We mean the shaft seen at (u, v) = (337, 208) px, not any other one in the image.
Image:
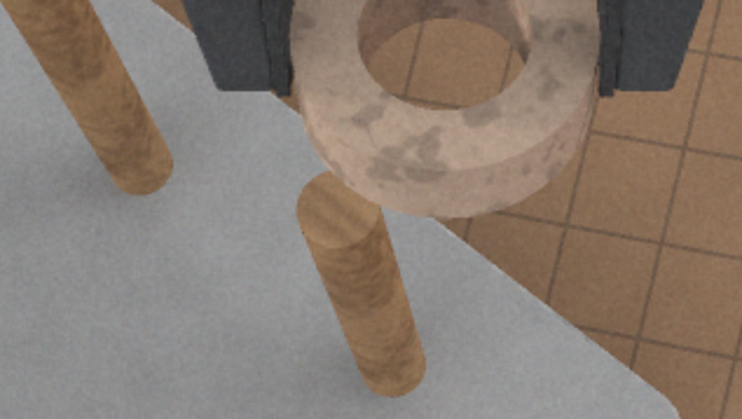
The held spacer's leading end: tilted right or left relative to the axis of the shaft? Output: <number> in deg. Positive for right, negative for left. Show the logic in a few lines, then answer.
Leading end at [446, 89]
10 mm back along its center line: [444, 6]
If it were straight, that would be at [433, 19]
The difference has a component of 13.6 px right
At about 14.02 px/mm, that's 13.6 / 14.02 = 1.0 mm
Its back end leans asin(1.0 / 10) = 6° that way, so its leading end points left
Answer: -6
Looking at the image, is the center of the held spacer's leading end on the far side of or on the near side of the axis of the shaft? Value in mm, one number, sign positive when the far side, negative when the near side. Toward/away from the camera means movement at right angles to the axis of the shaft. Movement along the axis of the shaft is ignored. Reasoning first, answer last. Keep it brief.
Leading end at [446, 89], shaft at [337, 208]
Gap along the axis ≈ 35.5 mm
Pushed straight on, it lands at [479, 271]
Its miss has a component of 98.5 px to the near side
Scale that way ≈ 9.52 px/mm
Offset = 98.5 / 9.52 = 10.3 mm
Answer: -10.3
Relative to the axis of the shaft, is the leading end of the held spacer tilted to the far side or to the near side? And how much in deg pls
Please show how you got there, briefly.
Leading end at [446, 89]
10 mm back along its center line: [444, 6]
If it were straight, that would be at [433, 19]
The difference has a component of 10.9 px to the far side
At about 12.76 px/mm, that's 10.9 / 12.76 = 0.9 mm
Its back end leans asin(0.9 / 10) = 5° that way, so its leading end points to the near side
Answer: 5 degrees to the near side
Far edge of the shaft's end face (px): [327, 171]
